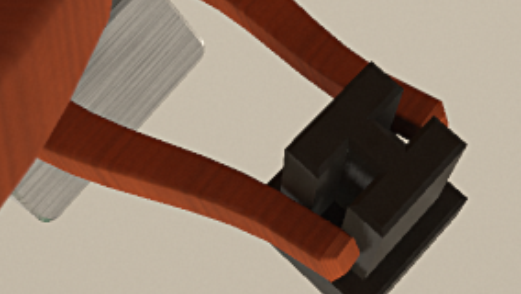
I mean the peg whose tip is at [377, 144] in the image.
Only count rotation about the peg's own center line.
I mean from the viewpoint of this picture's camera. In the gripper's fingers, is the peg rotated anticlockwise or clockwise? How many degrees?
Clockwise, 5.7°
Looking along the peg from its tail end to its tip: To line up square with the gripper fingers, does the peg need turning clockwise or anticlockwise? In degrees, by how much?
Clockwise, 5.7°
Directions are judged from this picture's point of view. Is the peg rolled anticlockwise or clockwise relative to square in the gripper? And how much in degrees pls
Clockwise, 5.7°
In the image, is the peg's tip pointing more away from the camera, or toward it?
Toward
